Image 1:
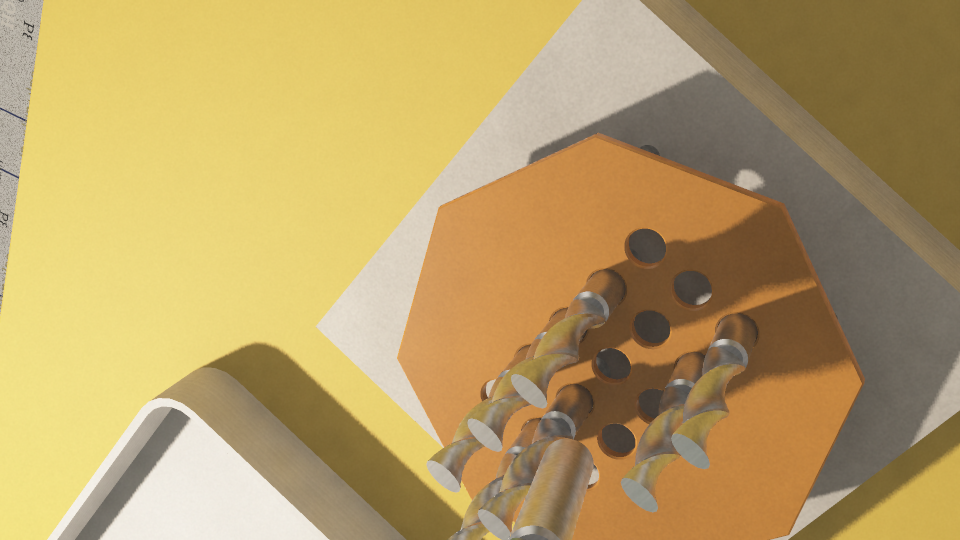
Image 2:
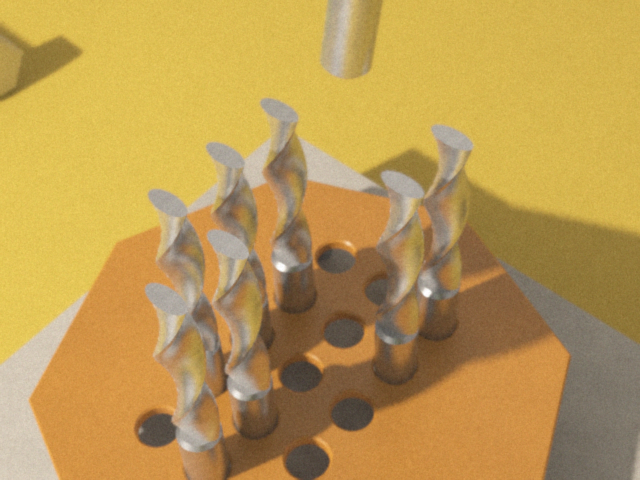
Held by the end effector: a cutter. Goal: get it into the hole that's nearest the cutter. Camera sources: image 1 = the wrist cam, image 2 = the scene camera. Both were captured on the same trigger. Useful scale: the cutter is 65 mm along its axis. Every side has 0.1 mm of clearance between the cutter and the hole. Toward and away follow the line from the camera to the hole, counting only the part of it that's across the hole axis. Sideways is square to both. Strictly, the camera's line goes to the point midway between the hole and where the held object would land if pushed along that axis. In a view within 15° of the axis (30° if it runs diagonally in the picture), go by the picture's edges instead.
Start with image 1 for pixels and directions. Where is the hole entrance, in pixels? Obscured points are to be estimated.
[650, 329]
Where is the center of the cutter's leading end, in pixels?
[568, 460]
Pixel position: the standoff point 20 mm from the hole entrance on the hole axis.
[626, 369]
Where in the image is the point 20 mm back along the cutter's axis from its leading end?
[546, 521]
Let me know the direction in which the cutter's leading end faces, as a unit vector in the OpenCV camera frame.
[0.22, -0.23, 0.95]
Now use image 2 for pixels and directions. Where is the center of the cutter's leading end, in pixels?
[345, 65]
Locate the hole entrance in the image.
[344, 329]
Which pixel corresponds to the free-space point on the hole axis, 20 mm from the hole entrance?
[342, 263]
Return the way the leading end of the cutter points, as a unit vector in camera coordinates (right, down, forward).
[-0.11, 0.69, 0.72]
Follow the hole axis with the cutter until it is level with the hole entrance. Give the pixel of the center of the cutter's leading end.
[350, 312]
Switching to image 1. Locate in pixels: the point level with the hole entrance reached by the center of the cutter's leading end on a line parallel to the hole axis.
[656, 312]
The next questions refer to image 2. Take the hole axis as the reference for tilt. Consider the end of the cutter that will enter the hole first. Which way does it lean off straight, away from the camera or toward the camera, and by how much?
Toward the camera, 6°
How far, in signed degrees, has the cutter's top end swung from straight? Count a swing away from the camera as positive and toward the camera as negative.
+6°
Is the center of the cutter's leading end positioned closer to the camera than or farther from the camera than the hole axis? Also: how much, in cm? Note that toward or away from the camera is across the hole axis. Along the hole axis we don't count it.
Farther, 0.4 cm
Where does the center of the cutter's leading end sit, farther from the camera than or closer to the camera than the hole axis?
Farther
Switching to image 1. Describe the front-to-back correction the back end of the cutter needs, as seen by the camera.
Leaning away from the camera
